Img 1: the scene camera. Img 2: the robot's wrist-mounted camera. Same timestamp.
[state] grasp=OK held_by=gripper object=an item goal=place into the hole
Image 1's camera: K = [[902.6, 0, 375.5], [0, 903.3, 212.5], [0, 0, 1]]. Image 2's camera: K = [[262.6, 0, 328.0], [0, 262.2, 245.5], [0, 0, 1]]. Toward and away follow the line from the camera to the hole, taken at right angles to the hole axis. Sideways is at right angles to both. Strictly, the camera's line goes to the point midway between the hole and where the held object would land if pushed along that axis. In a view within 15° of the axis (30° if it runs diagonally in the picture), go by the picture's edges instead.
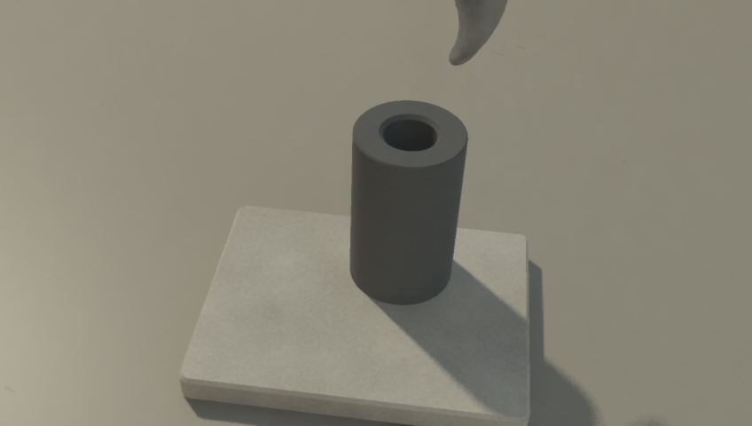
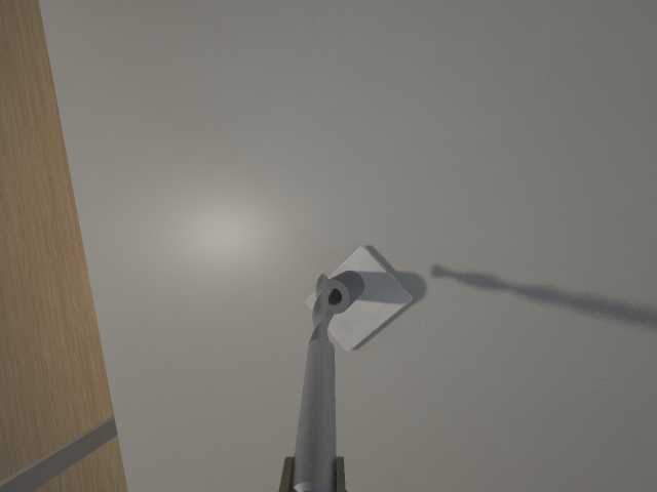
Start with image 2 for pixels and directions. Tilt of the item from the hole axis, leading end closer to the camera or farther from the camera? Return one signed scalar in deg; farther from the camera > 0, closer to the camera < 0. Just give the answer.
9
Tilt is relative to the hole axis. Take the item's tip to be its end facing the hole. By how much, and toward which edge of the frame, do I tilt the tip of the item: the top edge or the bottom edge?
23° toward the bottom edge
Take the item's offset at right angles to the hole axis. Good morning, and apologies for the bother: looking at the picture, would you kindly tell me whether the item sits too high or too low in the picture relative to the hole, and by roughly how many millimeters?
Too high, by 13.4 mm
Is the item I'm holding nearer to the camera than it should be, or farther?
It's nearer than it should be.
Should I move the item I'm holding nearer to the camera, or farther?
I should move it farther.
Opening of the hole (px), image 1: (410, 132)
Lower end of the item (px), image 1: (466, 47)
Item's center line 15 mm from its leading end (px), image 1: (476, 8)
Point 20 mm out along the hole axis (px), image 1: (415, 60)
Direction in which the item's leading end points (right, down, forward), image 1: [-0.05, 0.41, 0.91]
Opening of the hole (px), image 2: (333, 296)
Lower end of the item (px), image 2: (325, 281)
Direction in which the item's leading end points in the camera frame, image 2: [0.01, -0.31, 0.95]
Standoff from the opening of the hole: 17.7 mm
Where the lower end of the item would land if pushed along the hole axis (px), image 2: (333, 276)
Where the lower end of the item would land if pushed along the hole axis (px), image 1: (459, 109)
